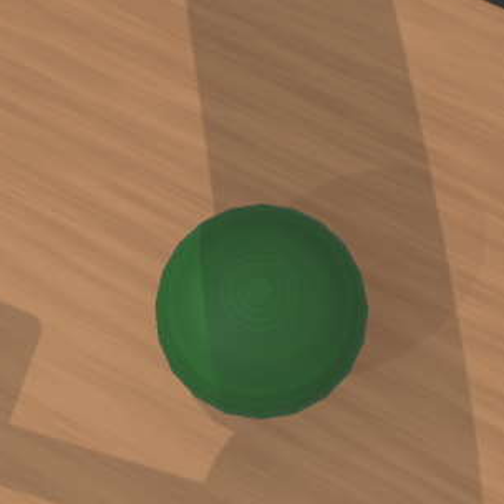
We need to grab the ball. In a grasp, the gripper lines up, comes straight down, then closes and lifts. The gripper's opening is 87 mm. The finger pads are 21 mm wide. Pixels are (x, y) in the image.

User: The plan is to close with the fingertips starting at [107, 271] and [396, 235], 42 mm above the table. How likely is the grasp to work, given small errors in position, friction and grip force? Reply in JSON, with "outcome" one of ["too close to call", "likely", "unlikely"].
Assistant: {"outcome": "too close to call"}
